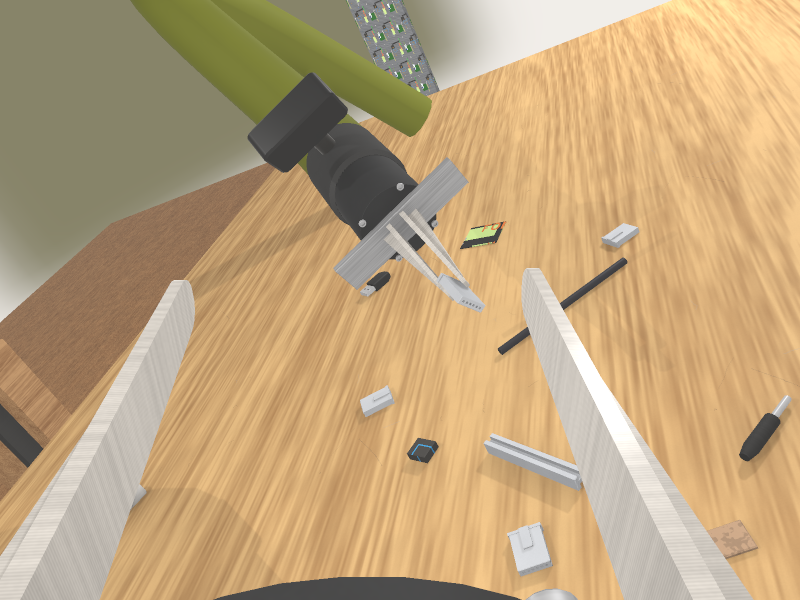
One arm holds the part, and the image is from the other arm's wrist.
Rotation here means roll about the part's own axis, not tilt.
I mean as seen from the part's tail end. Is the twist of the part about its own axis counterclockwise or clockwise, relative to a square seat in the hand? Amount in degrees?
17 deg clockwise
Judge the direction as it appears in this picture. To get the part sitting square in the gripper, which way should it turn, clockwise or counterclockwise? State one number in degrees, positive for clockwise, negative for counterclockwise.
17
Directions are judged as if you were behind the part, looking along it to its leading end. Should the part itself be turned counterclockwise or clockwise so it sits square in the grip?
counterclockwise
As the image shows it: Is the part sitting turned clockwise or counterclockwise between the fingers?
counterclockwise
